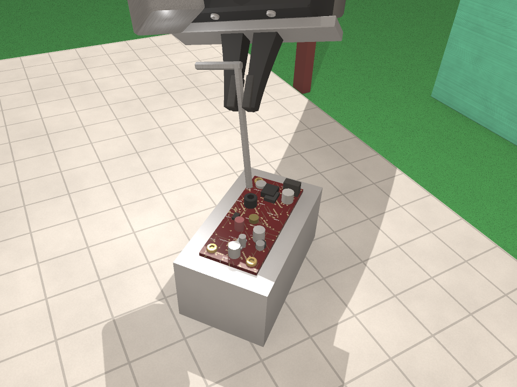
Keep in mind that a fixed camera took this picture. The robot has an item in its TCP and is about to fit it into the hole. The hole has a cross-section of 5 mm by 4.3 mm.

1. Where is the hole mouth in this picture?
[250, 196]

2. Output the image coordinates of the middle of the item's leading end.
[249, 187]

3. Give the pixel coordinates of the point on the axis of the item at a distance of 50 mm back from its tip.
[241, 108]

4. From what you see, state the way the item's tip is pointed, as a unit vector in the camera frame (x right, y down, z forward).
[0.08, 0.90, 0.44]

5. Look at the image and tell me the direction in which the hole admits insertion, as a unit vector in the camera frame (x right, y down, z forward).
[-0.03, 0.77, 0.63]

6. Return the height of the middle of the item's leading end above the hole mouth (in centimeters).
0.74 cm

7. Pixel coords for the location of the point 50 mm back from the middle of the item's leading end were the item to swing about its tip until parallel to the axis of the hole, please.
[251, 116]

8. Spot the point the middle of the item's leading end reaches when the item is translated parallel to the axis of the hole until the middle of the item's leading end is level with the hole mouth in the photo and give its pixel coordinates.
[249, 196]

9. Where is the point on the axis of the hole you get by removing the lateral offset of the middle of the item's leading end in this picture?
[251, 187]

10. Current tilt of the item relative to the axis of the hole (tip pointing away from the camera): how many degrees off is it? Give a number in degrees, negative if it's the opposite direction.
-13

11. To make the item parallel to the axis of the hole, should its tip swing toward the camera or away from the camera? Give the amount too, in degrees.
Away, 13°

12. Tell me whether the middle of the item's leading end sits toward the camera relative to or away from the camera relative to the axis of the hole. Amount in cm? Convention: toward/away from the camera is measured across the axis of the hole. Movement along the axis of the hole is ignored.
Away, 0.04 cm

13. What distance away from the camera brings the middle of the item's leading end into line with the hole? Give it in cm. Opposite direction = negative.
-0.04

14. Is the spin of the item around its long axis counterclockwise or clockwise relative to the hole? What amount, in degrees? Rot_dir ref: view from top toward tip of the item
Unclear from this view: probably between 32° clockwise and 18° counterclockwise. A closer look or another angle would help.

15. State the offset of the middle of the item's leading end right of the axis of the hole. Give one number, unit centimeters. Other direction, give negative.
-0.10

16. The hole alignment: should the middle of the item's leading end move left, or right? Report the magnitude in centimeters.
Right, 0.10 cm

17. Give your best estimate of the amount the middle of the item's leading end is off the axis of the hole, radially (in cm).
0.11 cm
